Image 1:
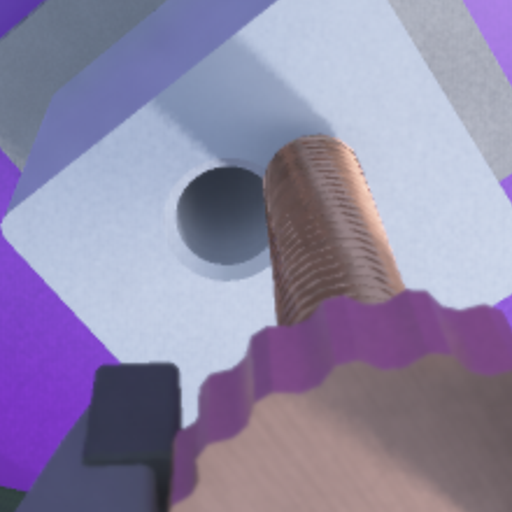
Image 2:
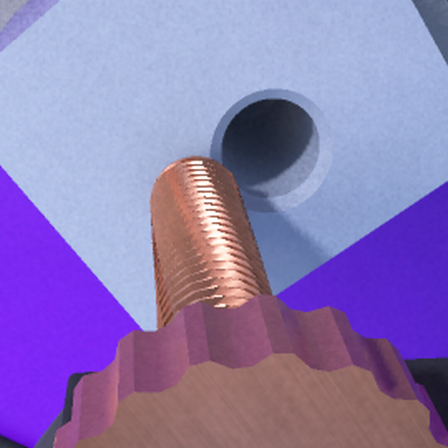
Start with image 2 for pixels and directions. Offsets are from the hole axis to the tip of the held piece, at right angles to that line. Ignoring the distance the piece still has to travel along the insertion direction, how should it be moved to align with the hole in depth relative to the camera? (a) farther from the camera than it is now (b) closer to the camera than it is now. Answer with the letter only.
b

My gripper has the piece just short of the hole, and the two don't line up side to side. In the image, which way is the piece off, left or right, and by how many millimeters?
Left, 14.5 mm

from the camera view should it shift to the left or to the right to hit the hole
to the right

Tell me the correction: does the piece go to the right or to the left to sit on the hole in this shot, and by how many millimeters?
To the right, 14.5 millimeters
